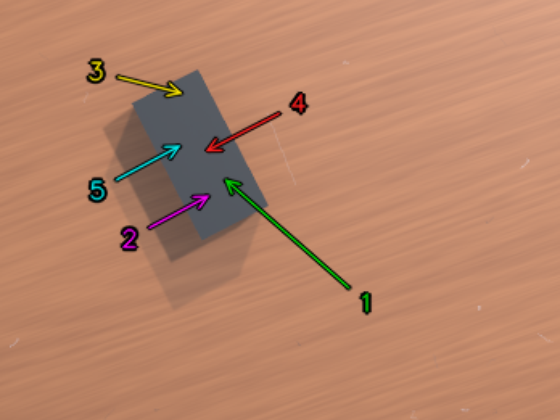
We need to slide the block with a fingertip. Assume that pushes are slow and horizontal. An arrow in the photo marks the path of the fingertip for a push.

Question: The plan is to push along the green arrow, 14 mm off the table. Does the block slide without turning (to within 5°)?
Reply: Yes.
